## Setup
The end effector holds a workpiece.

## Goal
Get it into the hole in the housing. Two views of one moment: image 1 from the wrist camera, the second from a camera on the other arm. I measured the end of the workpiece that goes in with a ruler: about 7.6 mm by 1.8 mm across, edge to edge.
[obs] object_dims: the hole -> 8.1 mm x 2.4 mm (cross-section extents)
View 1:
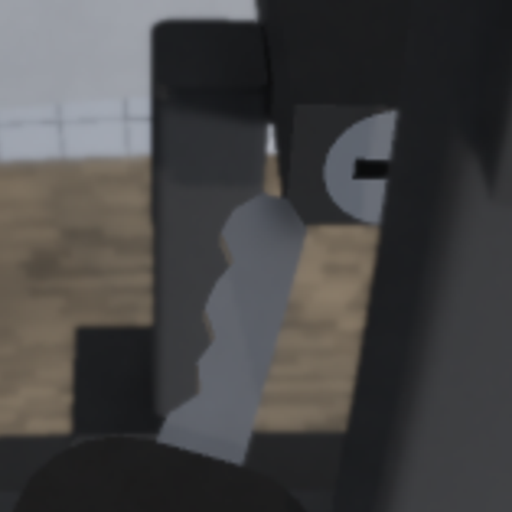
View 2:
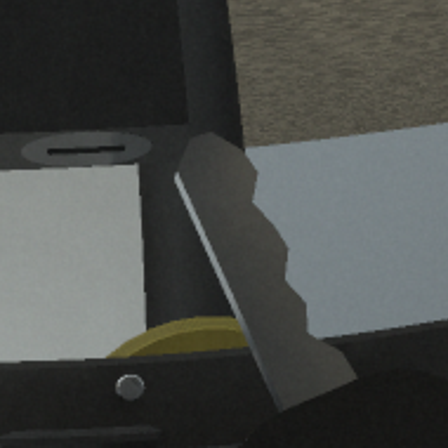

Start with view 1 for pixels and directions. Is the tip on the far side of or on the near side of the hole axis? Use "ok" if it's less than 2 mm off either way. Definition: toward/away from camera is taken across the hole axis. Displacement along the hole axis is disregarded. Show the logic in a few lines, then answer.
View 1: tip at (274, 201), hole at (396, 169)
View 2: tip at (199, 139), hole at (86, 149)
Let g be the gap along the axis, d the offset away from view 1's camera, and s the offset to the right in view 1
s ≈ -11.8 mm
In view 1 it looks 0.4 mm out along the axis: 0.62 g + 0.78 d + 0.06 s = 0.4
In view 2 it looks -0.3 mm out along the axis: 0.96 g - 0.26 d + 0.06 s = -0.3
Solving: g = 0.7 mm, d = 0.9 mm
Answer: ok
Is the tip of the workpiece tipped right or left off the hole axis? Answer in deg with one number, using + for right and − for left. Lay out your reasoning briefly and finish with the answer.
Tip at (274, 201)
30 mm back along its center line: (191, 474)
If it were straight, that would be at (301, 443)
The difference has a component of 119.1 px left
At about 12.42 px/mm, that's 119.1 / 12.42 = 9.6 mm
Its tail end leans asin(9.6 / 30) = 19° that way, so its tip points right
Answer: +19
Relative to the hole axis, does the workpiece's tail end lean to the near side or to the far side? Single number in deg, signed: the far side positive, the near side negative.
+8
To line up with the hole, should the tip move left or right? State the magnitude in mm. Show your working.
Tip at (274, 201), hole at (396, 169)
Gap along the axis ≈ 0.7 mm
Pushed straight in, it lands at (273, 197)
Its miss has a component of 125.9 px left
Scale that way ≈ 10.67 px/mm
Offset = 125.9 / 10.67 = 11.8 mm
Answer: 11.8 mm right
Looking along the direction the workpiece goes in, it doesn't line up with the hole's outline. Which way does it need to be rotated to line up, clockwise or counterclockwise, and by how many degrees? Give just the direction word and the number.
counterclockwise 6
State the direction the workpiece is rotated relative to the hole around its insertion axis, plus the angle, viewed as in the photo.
clockwise, 6°
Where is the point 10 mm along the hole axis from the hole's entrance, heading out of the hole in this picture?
(412, 238)
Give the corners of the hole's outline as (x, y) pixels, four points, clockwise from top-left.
(354, 158), (440, 161), (436, 180), (352, 178)
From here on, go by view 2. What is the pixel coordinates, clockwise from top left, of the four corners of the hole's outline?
(47, 148), (126, 144), (125, 150), (48, 154)
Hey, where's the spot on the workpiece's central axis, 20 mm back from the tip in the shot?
(282, 315)
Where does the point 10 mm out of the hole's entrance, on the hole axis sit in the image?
(91, 244)
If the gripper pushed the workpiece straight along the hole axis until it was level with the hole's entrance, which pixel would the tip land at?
(198, 133)
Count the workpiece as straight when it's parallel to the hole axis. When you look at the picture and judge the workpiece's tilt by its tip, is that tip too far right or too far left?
The tip is too far left.
